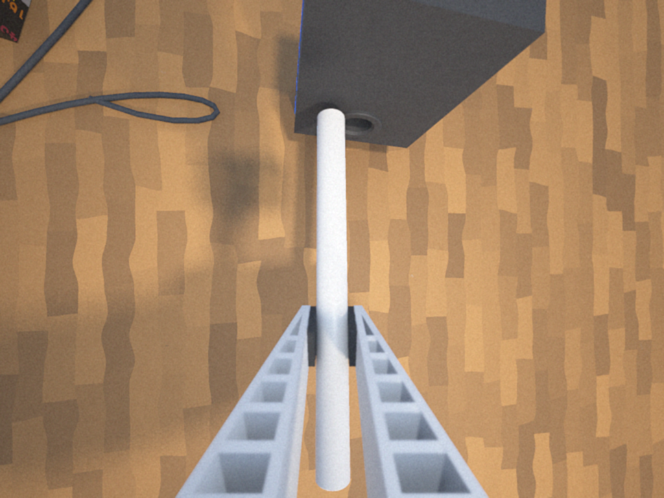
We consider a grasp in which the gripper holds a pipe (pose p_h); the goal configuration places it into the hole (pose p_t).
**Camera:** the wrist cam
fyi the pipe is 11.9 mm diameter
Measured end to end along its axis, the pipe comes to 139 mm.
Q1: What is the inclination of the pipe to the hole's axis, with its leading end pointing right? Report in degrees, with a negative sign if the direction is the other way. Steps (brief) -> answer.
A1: Leading end at x=330, y=118
50 mm back along its center line: x=331, y=228
If it were straight, that would be at x=324, y=232
The difference has a component of 7.9 px right
At about 2.39 px/mm, that's 7.9 / 2.39 = 3.3 mm
Its rear end leans asin(3.3 / 50) = 4° that way, so its leading end points left
Answer: -4

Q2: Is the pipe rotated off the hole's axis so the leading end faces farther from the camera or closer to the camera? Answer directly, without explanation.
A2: farther

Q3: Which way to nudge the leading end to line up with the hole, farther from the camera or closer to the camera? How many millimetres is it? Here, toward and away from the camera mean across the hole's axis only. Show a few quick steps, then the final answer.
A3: Leading end at x=330, y=118, hole at x=355, y=127
Gap along the axis ≈ 3.6 mm
Pushed straight in, it lands at x=331, y=110
Its miss has a component of 15.5 px closer to the camera
Scale that way ≈ 1.08 px/mm
Offset = 15.5 / 1.08 = 14.4 mm
Answer: 14.4 mm farther
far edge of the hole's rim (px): x=354, y=134
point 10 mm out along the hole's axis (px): x=354, y=147
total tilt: 10°
